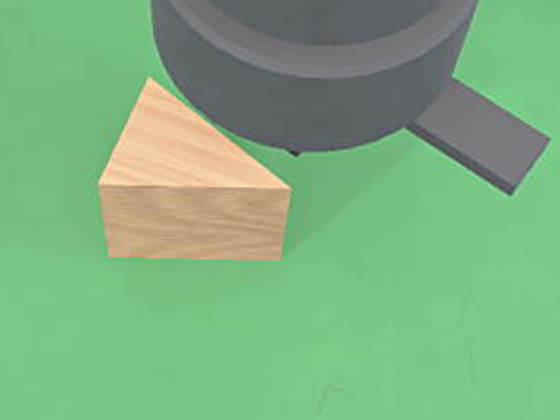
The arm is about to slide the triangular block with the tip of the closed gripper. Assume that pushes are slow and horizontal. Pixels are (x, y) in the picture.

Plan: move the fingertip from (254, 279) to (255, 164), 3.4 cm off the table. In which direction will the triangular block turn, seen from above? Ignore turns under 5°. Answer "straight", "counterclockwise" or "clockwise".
counterclockwise
